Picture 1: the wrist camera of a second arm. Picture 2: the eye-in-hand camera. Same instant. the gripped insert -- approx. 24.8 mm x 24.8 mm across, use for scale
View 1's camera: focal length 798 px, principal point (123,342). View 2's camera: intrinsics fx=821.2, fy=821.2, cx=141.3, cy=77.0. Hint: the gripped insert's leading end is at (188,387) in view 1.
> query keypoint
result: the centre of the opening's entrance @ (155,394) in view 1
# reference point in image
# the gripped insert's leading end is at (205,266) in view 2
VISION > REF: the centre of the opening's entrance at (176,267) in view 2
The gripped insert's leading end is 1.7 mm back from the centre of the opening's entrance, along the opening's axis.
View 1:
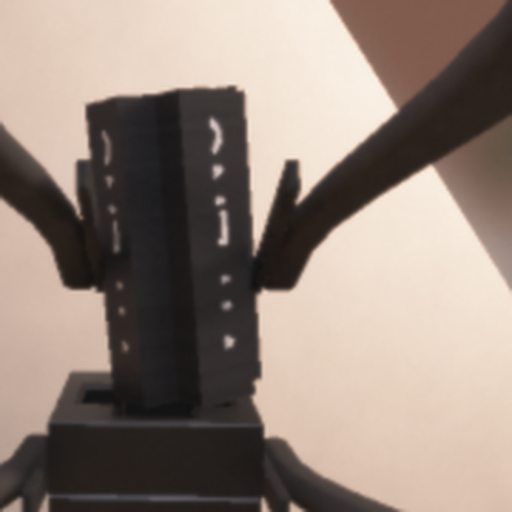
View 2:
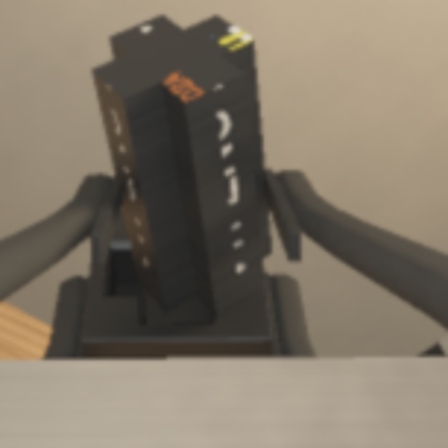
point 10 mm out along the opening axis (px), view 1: (156,340)
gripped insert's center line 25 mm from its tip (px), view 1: (177,248)
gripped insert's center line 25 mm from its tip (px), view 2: (190,171)
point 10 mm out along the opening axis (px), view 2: (174,231)
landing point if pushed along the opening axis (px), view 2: (205,271)
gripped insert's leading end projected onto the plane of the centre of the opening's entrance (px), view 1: (188,396)
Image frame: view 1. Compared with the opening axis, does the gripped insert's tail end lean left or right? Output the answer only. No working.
left
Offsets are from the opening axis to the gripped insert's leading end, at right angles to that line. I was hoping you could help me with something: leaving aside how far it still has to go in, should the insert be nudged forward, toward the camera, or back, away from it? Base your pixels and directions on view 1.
back
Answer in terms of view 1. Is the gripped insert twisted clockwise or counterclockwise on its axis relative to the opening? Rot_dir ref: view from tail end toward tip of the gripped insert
counterclockwise
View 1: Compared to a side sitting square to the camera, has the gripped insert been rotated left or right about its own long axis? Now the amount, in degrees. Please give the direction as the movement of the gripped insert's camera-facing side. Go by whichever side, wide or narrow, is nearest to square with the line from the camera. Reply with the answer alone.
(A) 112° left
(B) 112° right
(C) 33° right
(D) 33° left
C
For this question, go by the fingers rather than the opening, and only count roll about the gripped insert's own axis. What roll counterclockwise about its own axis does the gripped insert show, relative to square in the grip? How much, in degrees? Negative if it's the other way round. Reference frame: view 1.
32
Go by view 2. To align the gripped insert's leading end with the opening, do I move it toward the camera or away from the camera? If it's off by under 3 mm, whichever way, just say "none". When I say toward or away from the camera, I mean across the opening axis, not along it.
none
